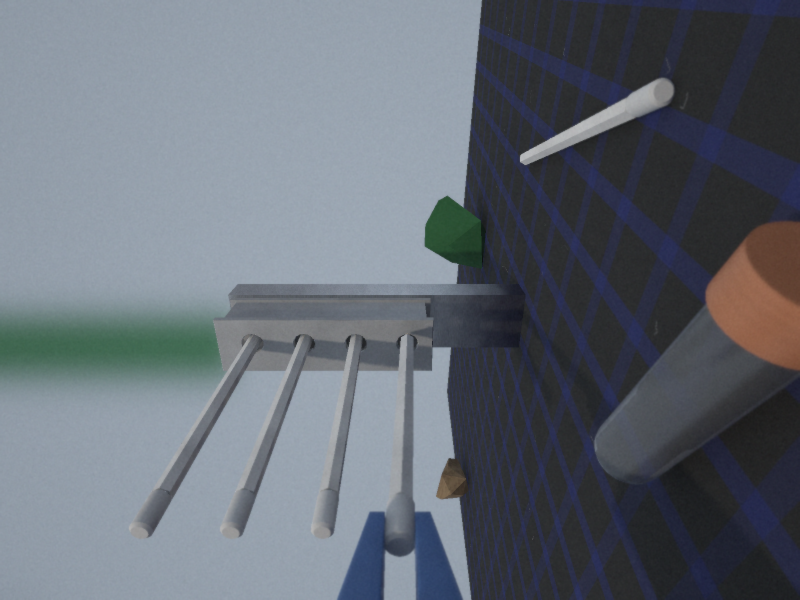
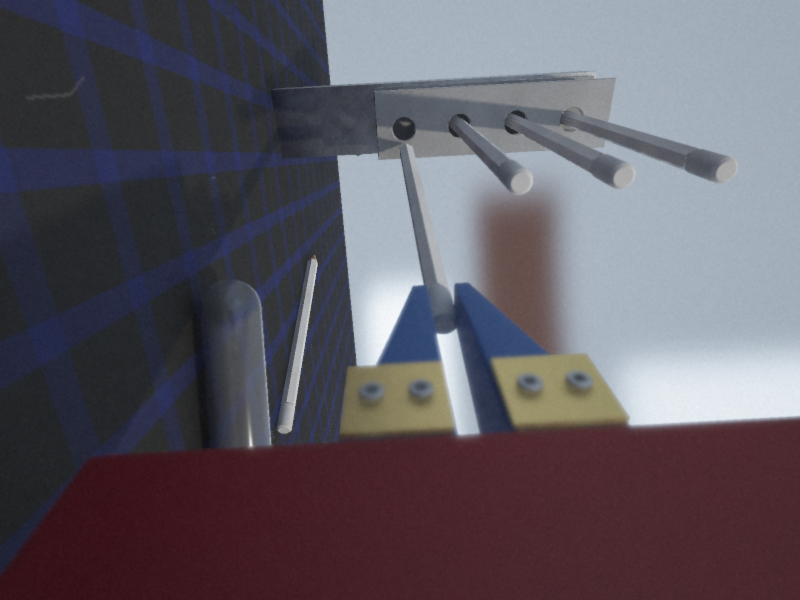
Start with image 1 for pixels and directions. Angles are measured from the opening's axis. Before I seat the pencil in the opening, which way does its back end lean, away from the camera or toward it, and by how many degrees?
Toward the camera, by 9 degrees.

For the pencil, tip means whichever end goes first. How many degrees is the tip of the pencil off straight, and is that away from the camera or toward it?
9°, away from the camera

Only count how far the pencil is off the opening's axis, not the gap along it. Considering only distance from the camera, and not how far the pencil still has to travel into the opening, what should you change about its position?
Move it farther from the camera

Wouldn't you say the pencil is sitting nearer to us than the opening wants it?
Yes

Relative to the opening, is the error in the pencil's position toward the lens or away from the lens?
Toward the lens
